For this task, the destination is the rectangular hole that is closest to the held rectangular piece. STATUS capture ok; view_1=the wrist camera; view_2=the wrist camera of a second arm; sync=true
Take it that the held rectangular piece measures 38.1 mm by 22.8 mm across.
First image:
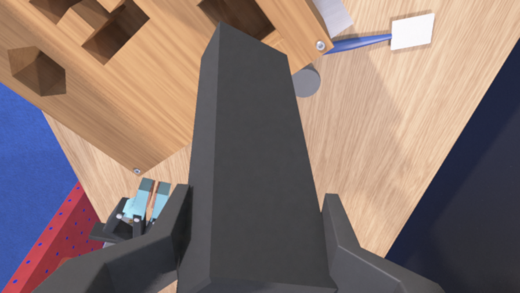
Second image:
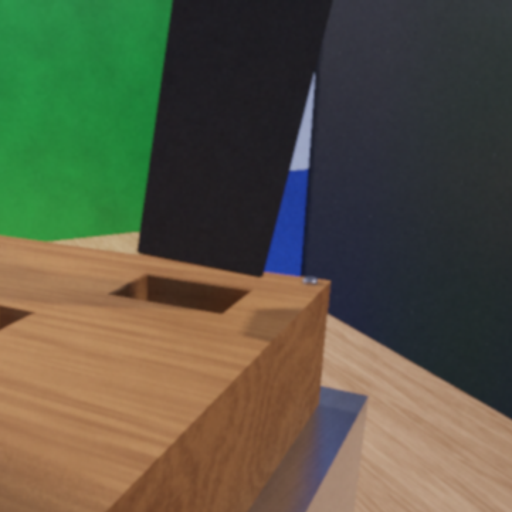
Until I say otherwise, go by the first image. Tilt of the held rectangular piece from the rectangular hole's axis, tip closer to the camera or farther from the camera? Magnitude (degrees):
8 degrees closer
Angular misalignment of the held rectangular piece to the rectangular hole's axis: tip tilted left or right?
left
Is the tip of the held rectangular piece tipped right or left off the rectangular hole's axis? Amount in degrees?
9 degrees left
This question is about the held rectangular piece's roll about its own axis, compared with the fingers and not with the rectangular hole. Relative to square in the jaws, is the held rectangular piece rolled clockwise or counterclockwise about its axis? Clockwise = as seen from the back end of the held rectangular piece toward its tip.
clockwise
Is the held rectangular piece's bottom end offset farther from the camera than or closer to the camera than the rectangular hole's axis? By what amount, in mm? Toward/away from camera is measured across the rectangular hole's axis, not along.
10.1 mm farther
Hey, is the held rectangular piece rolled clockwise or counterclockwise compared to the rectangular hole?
counterclockwise
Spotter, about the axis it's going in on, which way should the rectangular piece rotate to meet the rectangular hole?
Clockwise
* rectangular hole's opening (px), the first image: x=241, y=22
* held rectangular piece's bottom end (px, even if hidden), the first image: x=244, y=55
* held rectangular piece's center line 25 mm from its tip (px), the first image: x=245, y=86
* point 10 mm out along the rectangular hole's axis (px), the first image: x=239, y=29
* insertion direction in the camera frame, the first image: [0.04, -0.65, 0.76]
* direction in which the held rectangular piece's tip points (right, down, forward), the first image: [-0.07, -0.77, 0.63]
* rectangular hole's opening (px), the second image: x=180, y=291
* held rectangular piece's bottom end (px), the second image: x=202, y=253
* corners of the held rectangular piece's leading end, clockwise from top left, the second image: x=151, y=231, x=260, y=252, x=258, y=277, x=140, y=254
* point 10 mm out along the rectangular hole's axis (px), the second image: x=180, y=262
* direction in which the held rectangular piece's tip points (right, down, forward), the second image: [-0.14, 0.85, 0.50]
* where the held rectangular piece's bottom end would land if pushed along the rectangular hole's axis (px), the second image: x=201, y=300
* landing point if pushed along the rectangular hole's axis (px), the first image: x=246, y=43
